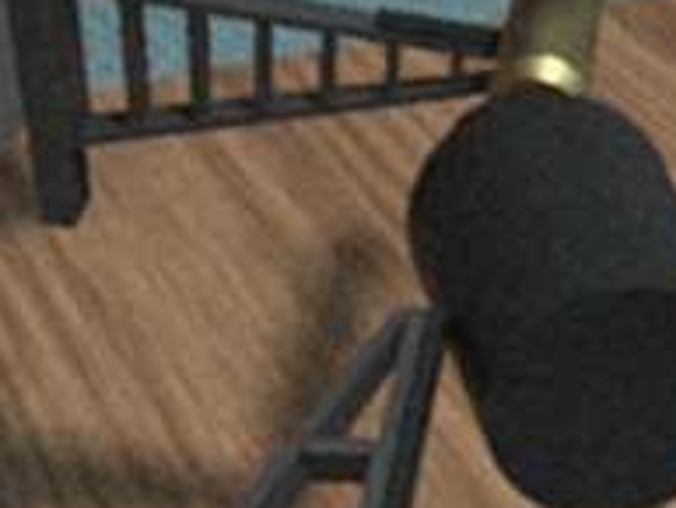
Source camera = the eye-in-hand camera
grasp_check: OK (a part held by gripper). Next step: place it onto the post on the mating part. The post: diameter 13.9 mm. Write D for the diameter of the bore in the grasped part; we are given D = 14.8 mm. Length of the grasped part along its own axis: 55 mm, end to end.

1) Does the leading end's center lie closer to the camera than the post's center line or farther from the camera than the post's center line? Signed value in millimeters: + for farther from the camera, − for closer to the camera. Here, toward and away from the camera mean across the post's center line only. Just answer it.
-0.1
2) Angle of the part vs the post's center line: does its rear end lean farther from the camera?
no
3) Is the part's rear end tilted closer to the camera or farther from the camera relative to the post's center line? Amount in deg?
17° closer
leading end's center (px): x=525, y=178
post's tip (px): x=538, y=108
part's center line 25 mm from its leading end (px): x=561, y=266
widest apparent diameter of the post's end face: 73 px
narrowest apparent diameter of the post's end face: 59 px
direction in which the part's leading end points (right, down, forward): [-0.25, -0.48, 0.84]
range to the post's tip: 18.8 cm
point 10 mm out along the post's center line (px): x=530, y=152
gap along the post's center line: 15.6 mm
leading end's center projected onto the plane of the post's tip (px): x=538, y=107
